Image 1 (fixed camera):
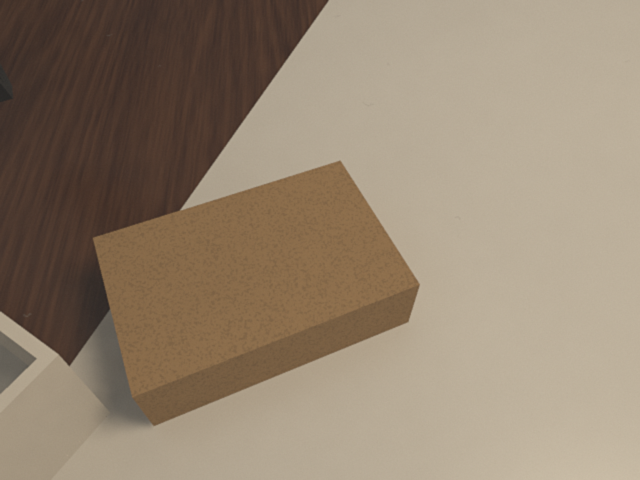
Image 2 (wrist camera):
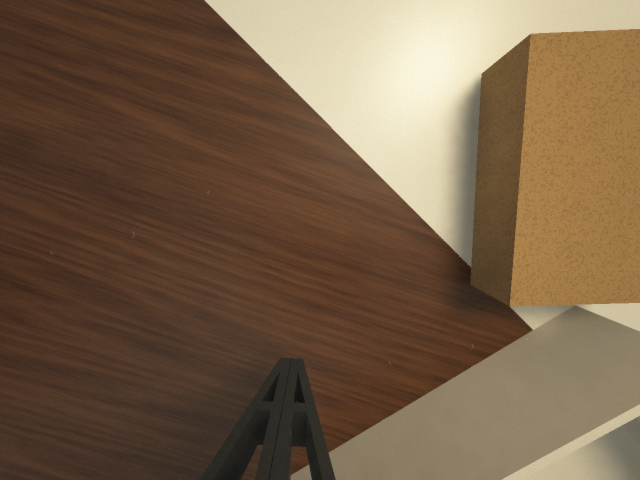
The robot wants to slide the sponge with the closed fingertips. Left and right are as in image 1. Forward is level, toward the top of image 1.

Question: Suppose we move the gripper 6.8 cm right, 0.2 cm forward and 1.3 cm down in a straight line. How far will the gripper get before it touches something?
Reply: All the way
